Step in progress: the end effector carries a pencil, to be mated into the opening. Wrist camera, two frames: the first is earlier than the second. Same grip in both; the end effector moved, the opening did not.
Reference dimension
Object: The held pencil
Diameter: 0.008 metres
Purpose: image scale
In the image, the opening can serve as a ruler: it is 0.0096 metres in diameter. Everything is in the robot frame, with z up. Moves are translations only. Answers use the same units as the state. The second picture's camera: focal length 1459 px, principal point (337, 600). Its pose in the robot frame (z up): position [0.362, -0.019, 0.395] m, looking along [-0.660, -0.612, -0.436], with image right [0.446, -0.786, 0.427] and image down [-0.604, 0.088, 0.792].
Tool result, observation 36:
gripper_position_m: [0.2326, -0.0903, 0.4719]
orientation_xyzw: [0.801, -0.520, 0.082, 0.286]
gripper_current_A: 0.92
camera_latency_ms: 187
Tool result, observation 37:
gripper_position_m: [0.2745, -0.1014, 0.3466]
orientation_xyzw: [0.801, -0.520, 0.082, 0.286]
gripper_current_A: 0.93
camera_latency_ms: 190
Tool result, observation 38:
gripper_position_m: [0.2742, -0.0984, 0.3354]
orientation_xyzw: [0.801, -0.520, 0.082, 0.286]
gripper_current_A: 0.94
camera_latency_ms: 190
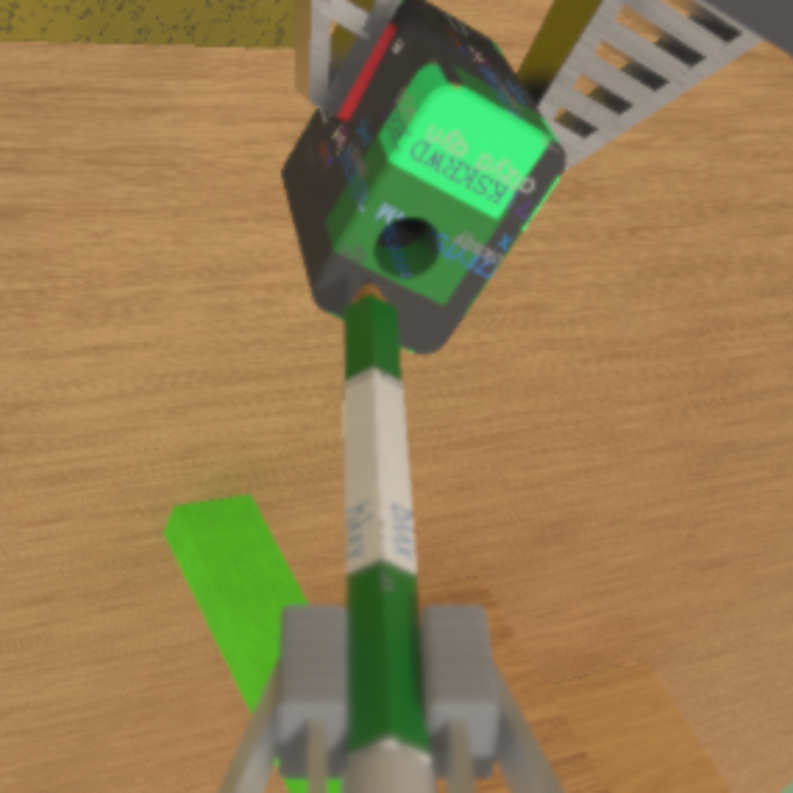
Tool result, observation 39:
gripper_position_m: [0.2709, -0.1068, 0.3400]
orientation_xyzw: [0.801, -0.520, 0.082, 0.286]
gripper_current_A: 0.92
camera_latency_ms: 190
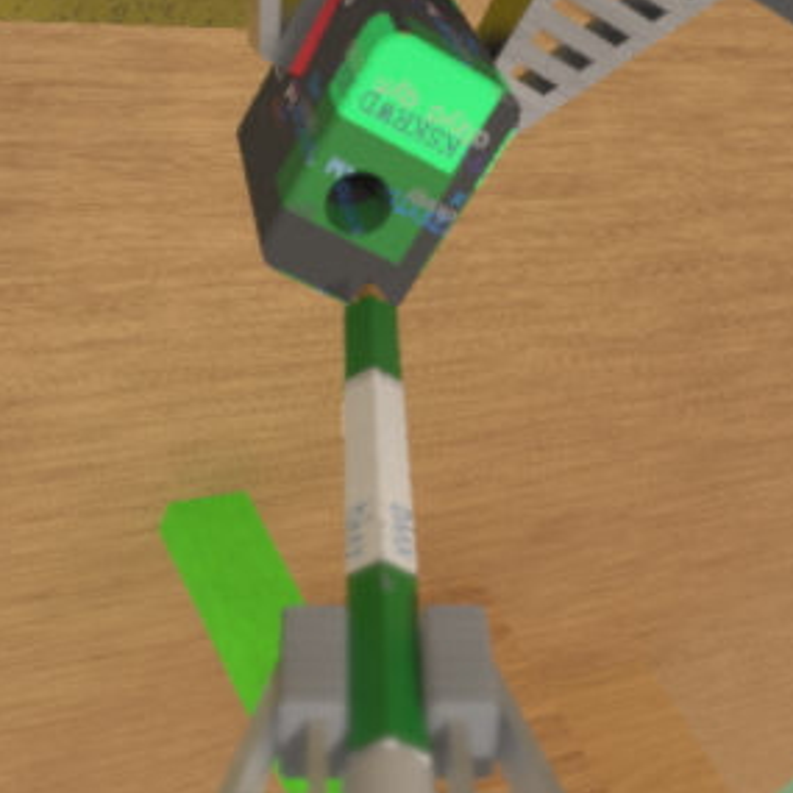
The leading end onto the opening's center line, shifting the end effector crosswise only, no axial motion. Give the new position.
[0.2771, -0.1046, 0.3377]
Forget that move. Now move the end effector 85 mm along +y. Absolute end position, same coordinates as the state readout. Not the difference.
[0.2709, -0.0218, 0.3400]
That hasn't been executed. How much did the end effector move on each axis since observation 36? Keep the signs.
[0.0383, -0.0165, -0.1319]
